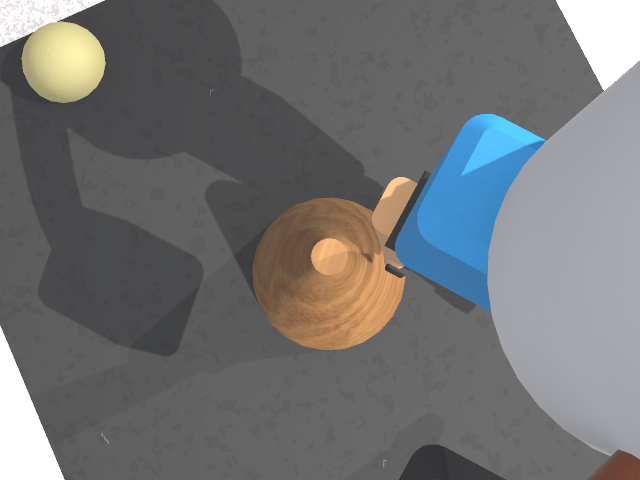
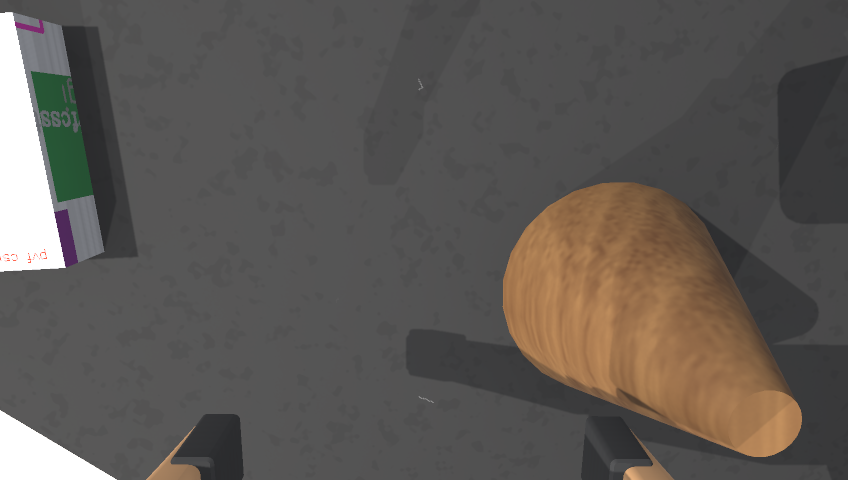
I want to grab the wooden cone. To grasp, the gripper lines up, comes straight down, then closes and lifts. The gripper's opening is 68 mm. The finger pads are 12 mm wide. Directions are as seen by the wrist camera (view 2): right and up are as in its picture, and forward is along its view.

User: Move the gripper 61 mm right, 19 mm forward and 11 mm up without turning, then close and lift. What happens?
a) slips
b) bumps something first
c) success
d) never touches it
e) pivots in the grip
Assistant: c
